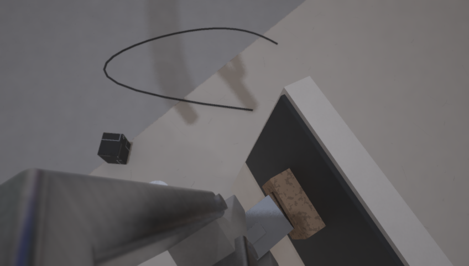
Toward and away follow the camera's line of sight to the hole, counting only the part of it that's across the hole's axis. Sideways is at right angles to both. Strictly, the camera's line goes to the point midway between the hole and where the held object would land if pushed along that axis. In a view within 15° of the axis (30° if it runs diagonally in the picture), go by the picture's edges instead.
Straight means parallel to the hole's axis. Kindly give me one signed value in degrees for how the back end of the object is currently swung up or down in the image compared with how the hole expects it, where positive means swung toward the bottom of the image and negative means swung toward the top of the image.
+7.2°
